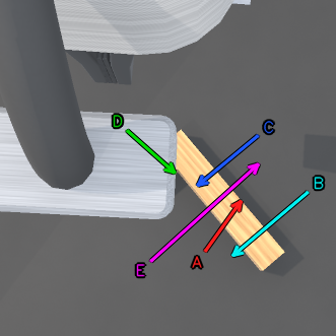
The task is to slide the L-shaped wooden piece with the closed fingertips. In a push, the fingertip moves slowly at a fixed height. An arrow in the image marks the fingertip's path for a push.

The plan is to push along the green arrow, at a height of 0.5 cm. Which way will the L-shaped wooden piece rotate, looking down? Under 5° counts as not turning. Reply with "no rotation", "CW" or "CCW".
no rotation
